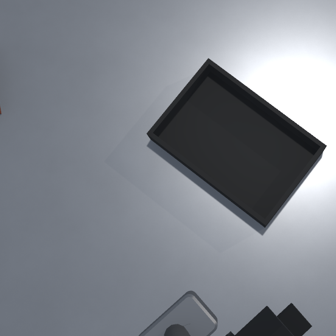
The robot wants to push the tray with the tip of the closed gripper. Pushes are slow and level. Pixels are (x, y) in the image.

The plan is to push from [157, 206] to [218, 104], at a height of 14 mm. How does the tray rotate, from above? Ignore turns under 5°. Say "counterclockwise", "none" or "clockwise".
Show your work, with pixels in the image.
In the image, it goes mostly up.
The center of mass is at [236, 143].
The push's line passes left of the center of mass.
Pushing up, left of the center of mass, turns it clockwise.
Answer: clockwise
